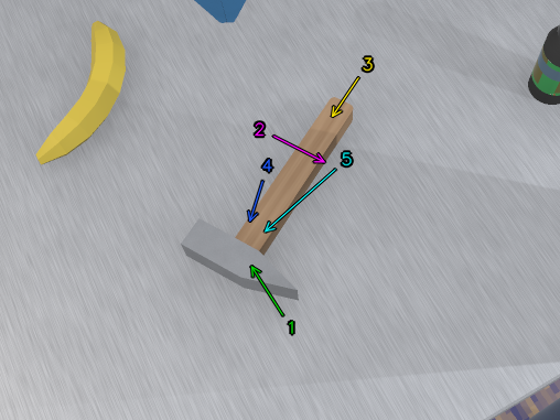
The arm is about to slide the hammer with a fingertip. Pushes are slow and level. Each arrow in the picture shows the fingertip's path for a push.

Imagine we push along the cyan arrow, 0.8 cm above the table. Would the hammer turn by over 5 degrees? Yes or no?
Yes
